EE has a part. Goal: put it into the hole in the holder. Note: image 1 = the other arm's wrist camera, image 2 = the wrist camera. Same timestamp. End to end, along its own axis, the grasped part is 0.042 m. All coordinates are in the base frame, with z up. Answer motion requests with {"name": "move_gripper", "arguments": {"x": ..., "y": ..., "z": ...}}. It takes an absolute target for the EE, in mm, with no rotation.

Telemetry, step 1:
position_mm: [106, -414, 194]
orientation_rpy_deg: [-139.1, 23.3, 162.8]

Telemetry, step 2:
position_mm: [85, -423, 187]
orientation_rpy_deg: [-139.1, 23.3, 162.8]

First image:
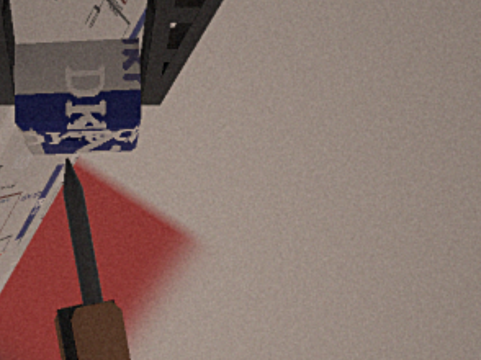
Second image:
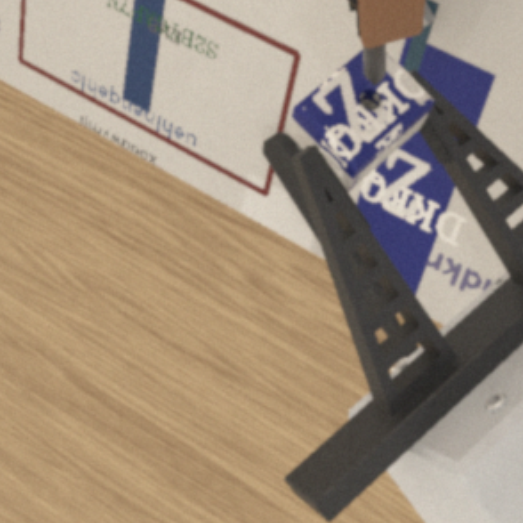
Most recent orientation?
[-139.1, 23.3, 162.8]

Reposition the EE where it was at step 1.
{"name": "move_gripper", "arguments": {"x": 106, "y": -414, "z": 194}}
